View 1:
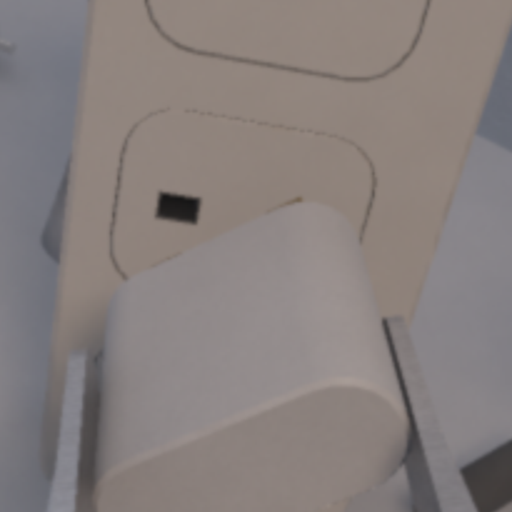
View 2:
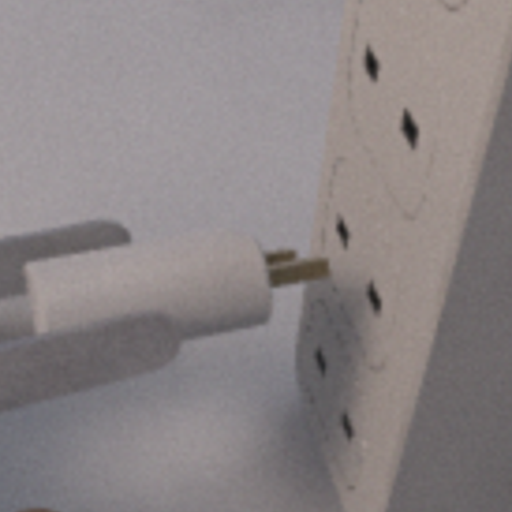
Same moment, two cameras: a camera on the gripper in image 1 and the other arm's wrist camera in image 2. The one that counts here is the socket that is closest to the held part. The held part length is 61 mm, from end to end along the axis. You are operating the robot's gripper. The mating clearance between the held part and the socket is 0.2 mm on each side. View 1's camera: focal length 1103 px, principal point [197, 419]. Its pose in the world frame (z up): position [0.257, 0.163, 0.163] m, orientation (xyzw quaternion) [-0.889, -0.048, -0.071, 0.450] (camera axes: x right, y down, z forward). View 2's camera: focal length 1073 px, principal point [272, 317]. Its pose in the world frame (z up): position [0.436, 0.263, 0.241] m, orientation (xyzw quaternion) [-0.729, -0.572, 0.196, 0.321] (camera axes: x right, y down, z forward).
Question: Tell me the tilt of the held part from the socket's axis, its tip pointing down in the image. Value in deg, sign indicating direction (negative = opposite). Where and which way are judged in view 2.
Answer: -3

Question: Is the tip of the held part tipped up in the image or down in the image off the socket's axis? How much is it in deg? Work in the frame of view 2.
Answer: up, 3 degrees

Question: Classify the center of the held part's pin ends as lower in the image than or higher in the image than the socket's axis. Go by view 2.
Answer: higher

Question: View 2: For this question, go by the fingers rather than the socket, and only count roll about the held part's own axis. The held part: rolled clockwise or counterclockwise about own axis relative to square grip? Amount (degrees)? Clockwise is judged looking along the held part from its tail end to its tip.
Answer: counterclockwise, 21 degrees

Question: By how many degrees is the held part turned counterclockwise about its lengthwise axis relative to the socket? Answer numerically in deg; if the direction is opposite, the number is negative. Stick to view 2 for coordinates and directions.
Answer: 37

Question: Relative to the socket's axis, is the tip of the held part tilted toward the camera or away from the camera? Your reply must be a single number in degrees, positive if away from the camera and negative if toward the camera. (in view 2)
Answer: 1

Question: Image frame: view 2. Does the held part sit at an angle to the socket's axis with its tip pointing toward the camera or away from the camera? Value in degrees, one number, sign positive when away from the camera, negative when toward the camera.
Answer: 1
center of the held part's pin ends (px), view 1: [228, 240]
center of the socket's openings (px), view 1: [239, 218]
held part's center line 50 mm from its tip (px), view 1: [244, 425]
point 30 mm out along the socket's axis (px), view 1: [241, 304]
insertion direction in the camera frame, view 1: [0.02, -0.59, 0.81]
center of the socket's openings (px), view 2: [358, 264]
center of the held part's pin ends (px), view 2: [309, 261]
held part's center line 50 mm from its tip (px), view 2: [87, 303]
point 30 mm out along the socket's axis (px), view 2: [228, 282]
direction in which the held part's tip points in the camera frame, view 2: [0.95, -0.19, 0.25]
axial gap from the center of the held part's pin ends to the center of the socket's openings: 11 mm
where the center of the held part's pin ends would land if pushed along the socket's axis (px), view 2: [355, 254]
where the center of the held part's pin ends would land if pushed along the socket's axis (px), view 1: [228, 211]
